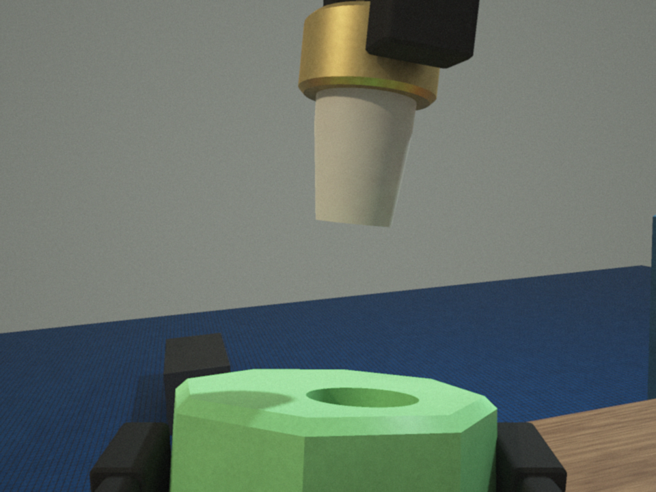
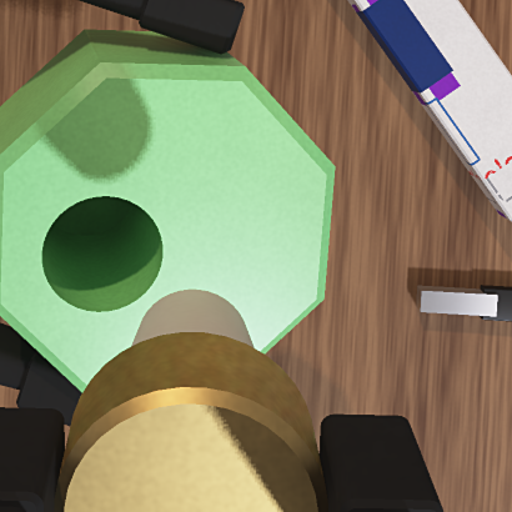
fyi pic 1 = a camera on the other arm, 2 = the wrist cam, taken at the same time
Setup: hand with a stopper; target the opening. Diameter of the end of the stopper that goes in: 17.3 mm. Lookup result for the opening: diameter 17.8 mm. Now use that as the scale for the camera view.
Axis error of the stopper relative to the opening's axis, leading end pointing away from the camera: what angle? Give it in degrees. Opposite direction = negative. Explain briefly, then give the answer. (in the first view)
Leading end at (353, 223)
20 mm back along its center line: (365, 109)
If it were straight, that would be at (357, 113)
The difference has a component of 6.2 px nearer to the camera
At about 1.92 px/mm, that's 6.2 / 1.92 = 3.2 mm
Its back end leans asin(3.2 / 20) = 9° that way, so its leading end points further from the camera
Answer: 9
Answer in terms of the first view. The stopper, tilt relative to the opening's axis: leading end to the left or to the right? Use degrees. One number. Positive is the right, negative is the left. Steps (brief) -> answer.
Leading end at (353, 223)
20 mm back along its center line: (365, 109)
If it were straight, that would be at (357, 113)
The difference has a component of 7.9 px to the right
At about 5.62 px/mm, that's 7.9 / 5.62 = 1.4 mm
Its back end leans asin(1.4 / 20) = 4° that way, so its leading end points to the left
Answer: -4
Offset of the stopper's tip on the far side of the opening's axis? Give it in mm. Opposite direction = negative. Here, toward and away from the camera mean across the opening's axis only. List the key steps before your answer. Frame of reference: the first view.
The first view: leading end at (353, 223), opening at (362, 396)
The second view: leading end at (192, 342), opening at (103, 254)
Let g be the gap along the axis, d the offset away from the first view's camera, and s the offset to the right in the first view
s ≈ -2.4 mm
In the first view it looks 29.6 mm out along the axis: 0.99 g + 0.16 d = 29.6
In the second view it looks 8.0 mm across the axis (right is positive): 0.83 d - 0.56 s = 8.0
Solving: g = 28.6 mm, d = 8.0 mm
Answer: 8.0
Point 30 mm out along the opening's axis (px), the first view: (368, 208)
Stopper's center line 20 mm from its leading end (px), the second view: (191, 431)
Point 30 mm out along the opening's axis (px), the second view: (125, 345)
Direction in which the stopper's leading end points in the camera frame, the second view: [0.01, -0.18, 0.98]
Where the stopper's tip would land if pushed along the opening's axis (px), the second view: (159, 256)
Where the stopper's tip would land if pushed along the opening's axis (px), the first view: (347, 388)
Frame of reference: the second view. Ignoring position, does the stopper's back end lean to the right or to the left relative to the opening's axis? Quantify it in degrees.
10° left
